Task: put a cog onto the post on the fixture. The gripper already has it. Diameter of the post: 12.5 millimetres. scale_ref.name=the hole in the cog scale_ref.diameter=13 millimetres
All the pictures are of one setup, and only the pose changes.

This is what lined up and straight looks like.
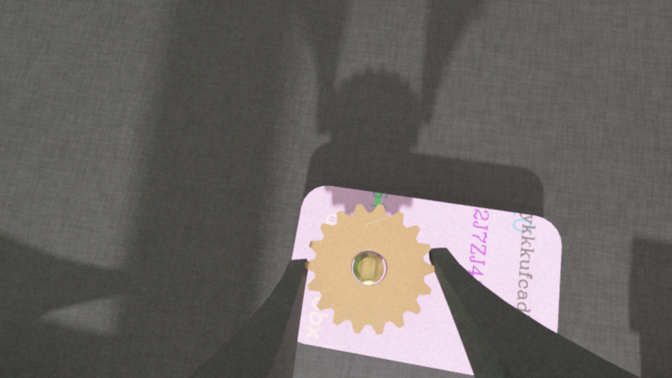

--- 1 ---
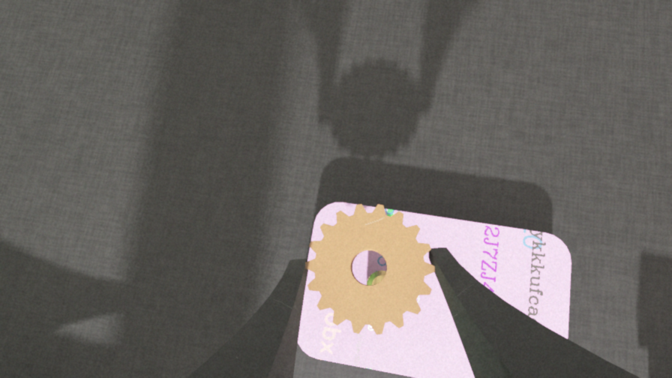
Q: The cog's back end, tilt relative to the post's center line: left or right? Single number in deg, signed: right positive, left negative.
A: -3

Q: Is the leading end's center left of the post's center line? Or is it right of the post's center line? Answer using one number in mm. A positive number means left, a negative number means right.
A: +5.2

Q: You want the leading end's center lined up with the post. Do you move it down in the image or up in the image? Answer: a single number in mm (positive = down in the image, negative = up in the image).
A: +7.0

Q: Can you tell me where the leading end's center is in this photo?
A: [369, 267]

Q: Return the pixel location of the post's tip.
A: [382, 286]

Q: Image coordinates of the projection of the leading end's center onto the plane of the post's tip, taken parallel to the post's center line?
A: [369, 268]

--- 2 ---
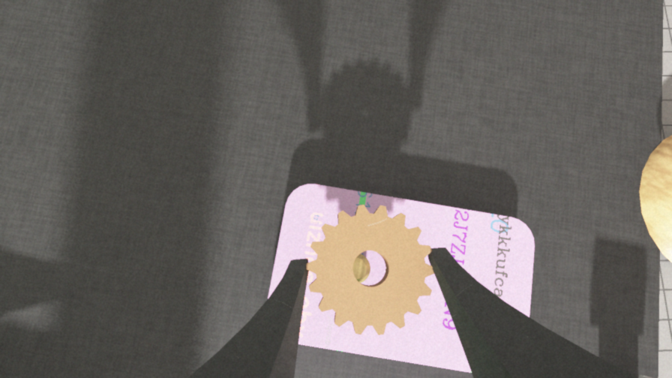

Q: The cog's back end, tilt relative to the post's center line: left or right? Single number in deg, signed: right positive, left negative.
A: -1

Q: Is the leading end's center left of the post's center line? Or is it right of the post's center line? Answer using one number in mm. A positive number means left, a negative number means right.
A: -4.1

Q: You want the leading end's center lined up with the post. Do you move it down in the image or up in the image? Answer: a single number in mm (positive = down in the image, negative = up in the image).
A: +0.4

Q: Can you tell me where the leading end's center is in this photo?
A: [368, 267]

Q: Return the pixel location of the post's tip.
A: [355, 268]

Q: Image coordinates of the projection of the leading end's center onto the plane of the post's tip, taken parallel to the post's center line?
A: [365, 267]

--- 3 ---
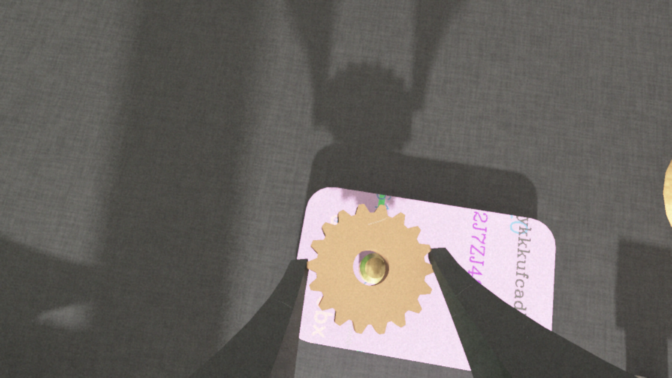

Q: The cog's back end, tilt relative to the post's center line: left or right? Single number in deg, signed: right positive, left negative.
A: +4

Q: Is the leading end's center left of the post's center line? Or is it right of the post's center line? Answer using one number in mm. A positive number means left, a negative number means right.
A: +3.8

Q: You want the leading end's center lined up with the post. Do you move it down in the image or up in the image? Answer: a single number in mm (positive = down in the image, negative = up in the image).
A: -0.3

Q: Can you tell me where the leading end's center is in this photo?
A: [368, 267]

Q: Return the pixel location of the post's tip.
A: [375, 268]

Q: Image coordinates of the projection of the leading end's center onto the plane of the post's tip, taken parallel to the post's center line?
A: [366, 268]

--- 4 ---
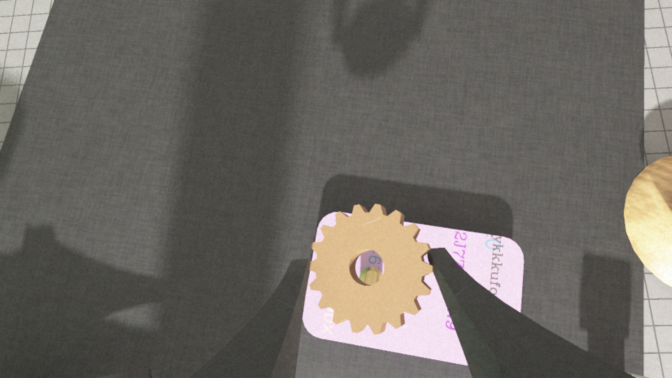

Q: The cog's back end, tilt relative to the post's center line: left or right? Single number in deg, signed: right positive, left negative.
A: -16

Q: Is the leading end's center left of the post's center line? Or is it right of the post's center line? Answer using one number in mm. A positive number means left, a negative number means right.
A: +0.7

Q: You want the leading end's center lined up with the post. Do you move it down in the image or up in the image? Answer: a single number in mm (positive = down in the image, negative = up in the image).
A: +3.7

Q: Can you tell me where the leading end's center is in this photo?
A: [372, 267]

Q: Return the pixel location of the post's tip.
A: [371, 278]

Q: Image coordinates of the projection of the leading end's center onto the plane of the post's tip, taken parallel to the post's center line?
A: [369, 271]
